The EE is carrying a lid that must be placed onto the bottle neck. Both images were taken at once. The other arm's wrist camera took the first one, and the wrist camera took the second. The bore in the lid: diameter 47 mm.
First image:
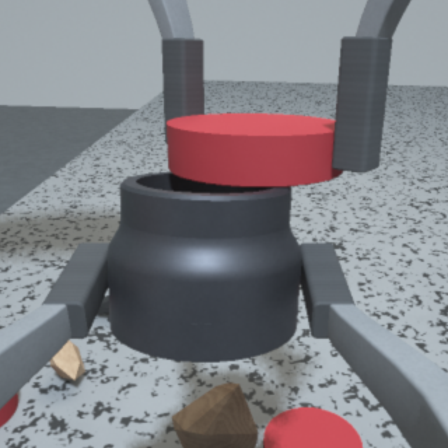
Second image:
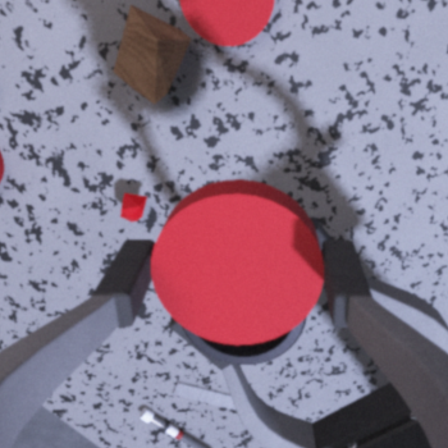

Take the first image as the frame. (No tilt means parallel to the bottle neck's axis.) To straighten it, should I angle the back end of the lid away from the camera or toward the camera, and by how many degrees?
Away from the camera, 5 degrees
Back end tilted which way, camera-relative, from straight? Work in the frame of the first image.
Toward the camera.
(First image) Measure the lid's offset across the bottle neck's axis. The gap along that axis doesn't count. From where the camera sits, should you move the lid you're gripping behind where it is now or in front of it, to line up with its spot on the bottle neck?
In front
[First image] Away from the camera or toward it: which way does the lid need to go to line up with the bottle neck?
toward
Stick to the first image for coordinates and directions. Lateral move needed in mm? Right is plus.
-14 mm
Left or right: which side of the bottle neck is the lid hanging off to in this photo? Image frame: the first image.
right
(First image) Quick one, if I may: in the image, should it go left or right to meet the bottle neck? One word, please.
left
